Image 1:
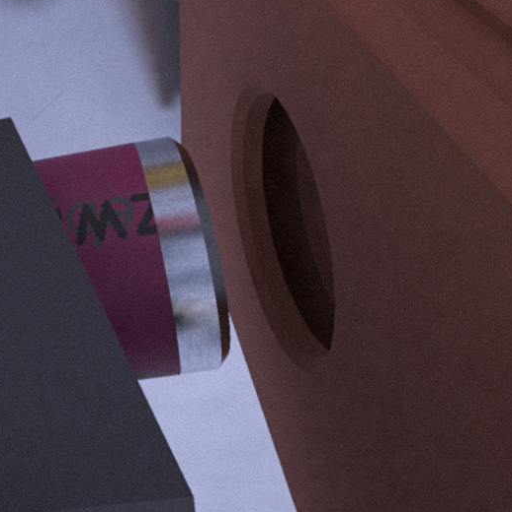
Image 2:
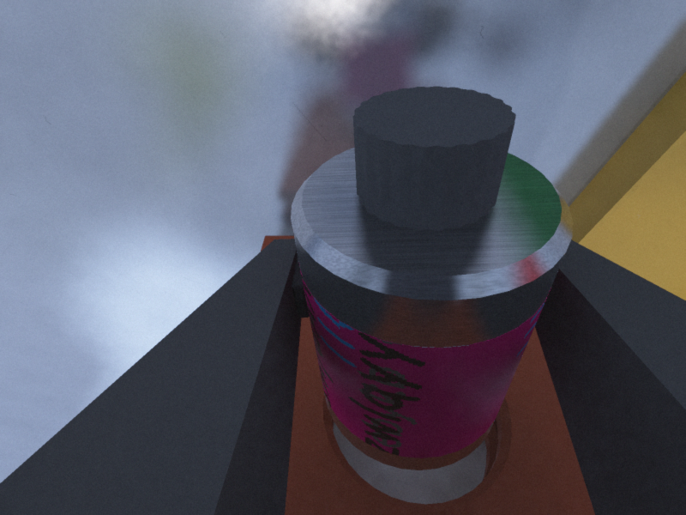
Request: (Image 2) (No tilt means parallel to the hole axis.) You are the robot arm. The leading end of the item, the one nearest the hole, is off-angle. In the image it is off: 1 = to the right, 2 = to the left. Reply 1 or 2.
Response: 1

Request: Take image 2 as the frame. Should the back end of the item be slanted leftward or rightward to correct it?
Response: It should be slanted rightward.

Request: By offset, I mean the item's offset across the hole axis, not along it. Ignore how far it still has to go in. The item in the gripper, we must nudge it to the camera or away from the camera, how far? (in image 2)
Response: Away from the camera, 1.7 mm.

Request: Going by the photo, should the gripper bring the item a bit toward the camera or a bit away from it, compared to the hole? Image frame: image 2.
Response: A bit away from the camera, 1.7 mm.

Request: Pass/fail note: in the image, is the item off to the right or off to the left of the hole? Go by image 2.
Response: Off to the left

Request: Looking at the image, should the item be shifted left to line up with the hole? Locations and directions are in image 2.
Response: No
